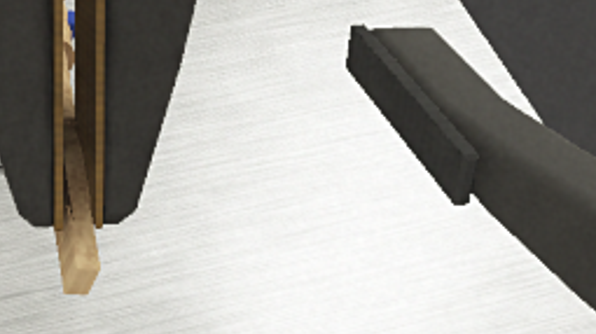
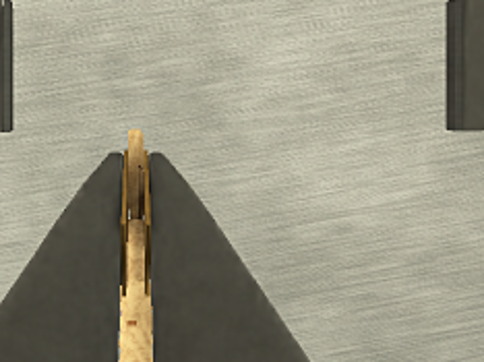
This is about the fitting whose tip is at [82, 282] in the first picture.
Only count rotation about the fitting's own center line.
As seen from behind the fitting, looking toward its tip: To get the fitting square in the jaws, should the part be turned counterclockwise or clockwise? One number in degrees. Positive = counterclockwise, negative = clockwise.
-11
